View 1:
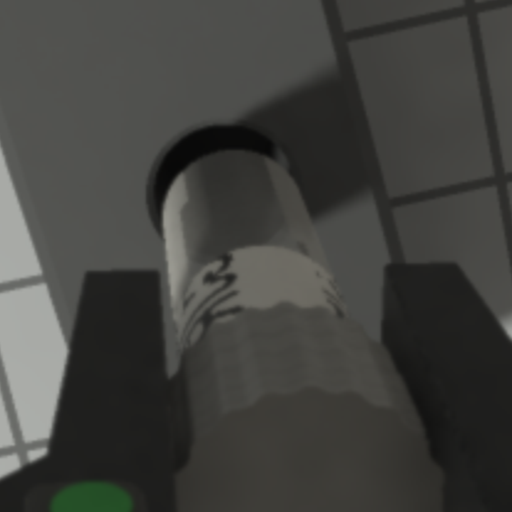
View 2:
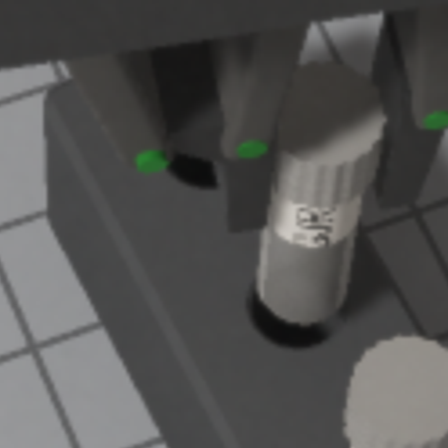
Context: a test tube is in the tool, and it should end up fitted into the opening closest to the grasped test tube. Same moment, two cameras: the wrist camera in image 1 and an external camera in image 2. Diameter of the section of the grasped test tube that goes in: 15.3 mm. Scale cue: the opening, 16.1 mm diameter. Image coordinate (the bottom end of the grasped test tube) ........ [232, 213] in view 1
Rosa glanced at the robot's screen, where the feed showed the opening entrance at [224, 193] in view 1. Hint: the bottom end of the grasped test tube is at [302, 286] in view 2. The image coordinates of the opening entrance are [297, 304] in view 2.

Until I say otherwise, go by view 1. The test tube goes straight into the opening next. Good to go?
Yes. It's lined up and straight, so guide it straight in.
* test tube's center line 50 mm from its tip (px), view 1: [290, 444]
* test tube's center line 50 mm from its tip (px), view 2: [320, 143]
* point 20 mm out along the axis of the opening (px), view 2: [304, 251]
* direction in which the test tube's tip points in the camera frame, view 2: [-0.02, 0.49, 0.87]
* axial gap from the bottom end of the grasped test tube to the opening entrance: 6.7 mm
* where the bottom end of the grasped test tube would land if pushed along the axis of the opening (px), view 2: [299, 304]
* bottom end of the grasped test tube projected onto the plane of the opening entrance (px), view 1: [227, 193]
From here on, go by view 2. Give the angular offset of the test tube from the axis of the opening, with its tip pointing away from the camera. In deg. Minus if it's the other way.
0
